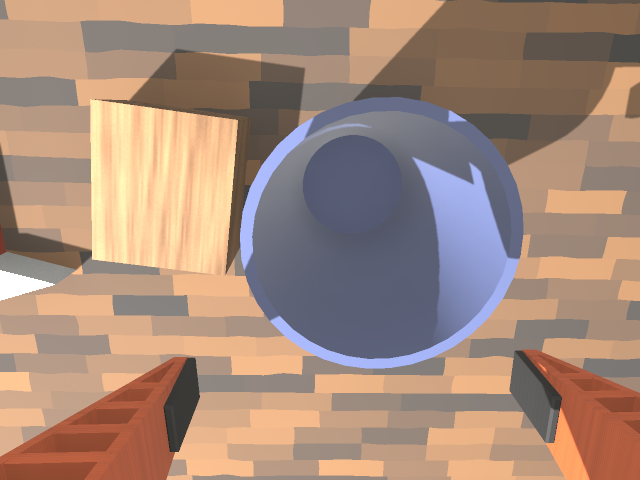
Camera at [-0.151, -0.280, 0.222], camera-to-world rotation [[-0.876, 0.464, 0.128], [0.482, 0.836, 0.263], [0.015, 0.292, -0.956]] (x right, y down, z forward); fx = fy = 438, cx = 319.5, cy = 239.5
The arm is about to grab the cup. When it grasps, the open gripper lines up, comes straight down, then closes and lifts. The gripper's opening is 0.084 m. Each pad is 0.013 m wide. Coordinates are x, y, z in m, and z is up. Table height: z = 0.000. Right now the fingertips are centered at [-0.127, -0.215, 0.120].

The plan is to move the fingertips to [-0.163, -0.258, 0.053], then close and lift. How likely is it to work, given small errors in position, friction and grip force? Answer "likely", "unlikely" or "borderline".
likely

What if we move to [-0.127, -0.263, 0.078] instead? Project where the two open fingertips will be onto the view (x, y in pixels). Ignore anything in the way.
[149, 191] and [403, 187]

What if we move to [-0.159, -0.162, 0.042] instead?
[363, 334] and [544, 330]

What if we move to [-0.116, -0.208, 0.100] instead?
[196, 370] and [458, 365]

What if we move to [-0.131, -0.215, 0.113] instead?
[215, 357] and [513, 350]
